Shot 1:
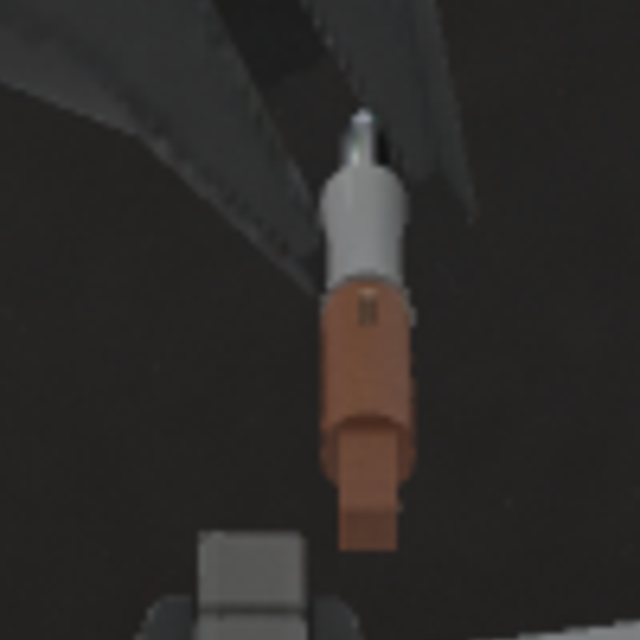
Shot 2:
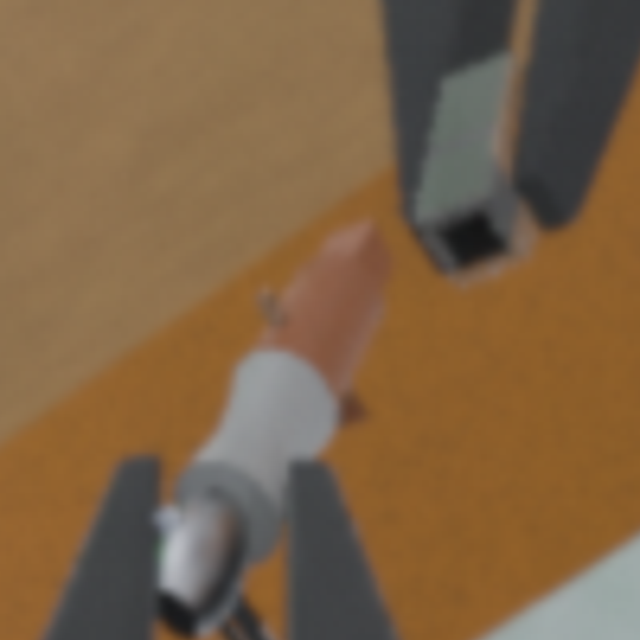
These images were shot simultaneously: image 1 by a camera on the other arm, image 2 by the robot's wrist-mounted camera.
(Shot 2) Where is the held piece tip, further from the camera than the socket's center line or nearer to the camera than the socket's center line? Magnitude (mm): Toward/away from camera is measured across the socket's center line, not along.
3 mm further
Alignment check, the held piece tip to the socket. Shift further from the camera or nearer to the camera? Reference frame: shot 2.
nearer
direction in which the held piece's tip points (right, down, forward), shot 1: [-0.04, 0.65, -0.76]
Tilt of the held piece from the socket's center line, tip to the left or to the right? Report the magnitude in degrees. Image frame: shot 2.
7° right
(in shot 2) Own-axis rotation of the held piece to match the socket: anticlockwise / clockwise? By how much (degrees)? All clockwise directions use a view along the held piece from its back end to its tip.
Unclear from this view: somewhere between 23° clockwise and 6° anticlockwise. A closer look or another angle would help.
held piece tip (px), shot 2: (363, 248)
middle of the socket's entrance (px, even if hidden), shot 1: (251, 573)
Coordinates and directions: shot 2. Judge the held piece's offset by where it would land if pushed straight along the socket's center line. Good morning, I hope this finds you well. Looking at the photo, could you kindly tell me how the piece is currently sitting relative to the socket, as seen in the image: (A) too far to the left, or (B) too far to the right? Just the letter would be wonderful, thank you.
A
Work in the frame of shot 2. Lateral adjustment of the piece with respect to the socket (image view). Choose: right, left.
Right
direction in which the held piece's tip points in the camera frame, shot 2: [0.30, -0.48, 0.82]
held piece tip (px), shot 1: (368, 529)
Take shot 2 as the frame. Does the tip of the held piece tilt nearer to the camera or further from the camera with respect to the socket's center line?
further
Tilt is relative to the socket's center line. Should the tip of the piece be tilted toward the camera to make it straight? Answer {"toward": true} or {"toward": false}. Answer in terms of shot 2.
{"toward": true}
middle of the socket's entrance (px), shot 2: (472, 241)
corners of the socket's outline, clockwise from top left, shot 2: (433, 229), (483, 209), (511, 252), (461, 272)
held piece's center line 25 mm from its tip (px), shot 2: (285, 401)
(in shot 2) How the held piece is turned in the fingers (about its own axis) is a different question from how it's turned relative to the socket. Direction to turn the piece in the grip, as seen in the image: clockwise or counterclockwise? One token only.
clockwise
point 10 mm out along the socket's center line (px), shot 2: (459, 313)
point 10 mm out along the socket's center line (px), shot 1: (252, 498)
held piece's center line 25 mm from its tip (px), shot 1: (365, 317)
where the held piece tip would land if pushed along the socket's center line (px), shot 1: (369, 533)
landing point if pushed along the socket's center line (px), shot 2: (364, 244)
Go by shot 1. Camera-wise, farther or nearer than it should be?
Nearer
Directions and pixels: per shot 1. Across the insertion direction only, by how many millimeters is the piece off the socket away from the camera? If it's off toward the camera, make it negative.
-3 mm
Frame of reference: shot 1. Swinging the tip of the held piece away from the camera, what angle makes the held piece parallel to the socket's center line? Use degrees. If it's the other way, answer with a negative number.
-9
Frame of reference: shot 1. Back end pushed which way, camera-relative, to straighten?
Away from the camera.
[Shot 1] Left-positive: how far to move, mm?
8 mm
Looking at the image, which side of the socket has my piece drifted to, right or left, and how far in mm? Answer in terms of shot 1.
Right, 8 mm
